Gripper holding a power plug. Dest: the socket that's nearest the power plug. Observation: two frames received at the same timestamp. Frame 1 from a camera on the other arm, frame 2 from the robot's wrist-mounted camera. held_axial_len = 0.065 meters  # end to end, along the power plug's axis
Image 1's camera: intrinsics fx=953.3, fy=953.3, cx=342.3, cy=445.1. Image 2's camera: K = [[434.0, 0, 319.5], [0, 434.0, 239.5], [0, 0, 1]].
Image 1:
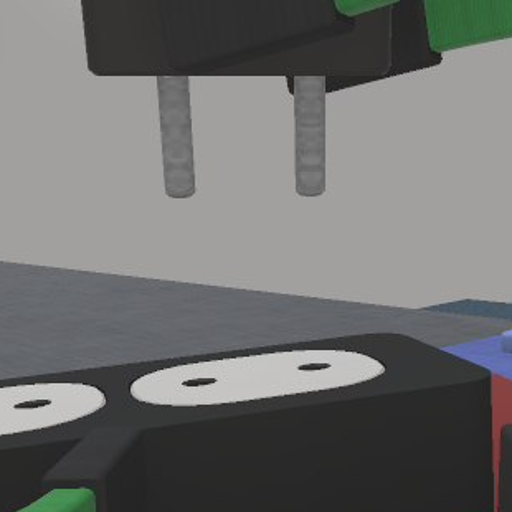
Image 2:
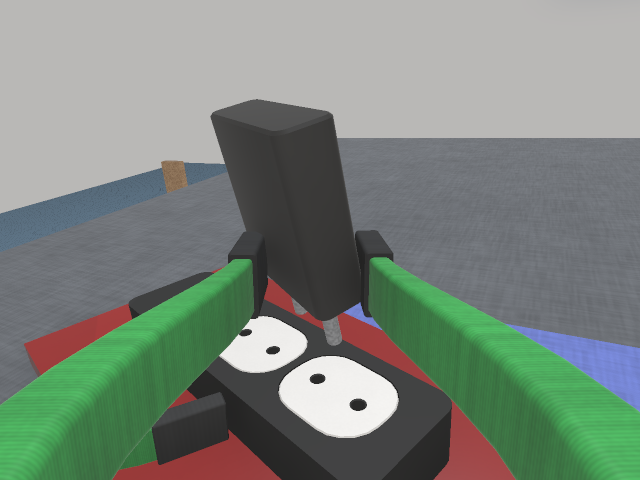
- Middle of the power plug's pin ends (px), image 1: (245, 194)
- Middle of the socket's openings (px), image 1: (257, 374)
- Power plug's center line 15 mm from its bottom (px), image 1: (241, 86)
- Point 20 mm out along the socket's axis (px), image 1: (245, 248)
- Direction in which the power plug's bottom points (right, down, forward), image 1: [-0.01, 0.89, 0.45]
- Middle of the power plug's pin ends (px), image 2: (317, 325)
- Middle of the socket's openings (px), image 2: (336, 391)
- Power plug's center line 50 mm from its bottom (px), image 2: (278, 172)
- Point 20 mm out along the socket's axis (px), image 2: (333, 340)
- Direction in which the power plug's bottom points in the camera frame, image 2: [0.19, 0.85, 0.48]
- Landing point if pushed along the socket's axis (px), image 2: (323, 399)
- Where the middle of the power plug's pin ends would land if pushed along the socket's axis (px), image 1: (263, 381)
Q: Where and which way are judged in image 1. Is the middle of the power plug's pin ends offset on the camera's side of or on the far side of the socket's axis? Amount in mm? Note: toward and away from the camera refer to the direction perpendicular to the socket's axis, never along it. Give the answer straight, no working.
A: Camera's side, 6 mm
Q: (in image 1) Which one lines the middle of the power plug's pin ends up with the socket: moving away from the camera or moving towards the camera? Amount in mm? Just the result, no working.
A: Away, 6 mm
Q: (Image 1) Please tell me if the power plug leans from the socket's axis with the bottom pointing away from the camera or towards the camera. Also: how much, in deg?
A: Away, 11 deg
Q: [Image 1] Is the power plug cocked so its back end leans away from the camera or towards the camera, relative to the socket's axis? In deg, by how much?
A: Towards, 11 deg
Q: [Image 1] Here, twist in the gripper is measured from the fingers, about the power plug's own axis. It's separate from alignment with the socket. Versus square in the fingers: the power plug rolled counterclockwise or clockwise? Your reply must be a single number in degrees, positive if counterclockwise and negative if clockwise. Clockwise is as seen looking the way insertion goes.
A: 31
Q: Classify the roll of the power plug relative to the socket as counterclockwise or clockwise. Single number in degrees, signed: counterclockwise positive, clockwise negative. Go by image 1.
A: -12
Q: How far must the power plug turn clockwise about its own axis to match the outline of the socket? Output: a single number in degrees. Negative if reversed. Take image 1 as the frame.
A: -12
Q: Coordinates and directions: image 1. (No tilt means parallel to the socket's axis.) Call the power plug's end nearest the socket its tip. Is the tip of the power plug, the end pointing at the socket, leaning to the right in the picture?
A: No
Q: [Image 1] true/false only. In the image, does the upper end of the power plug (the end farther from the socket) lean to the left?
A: false
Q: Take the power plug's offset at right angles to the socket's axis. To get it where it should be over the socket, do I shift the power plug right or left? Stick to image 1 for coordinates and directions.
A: left
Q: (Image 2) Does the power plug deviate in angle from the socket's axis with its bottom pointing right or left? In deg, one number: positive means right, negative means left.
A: 7
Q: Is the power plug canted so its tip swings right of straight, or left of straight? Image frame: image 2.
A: Right
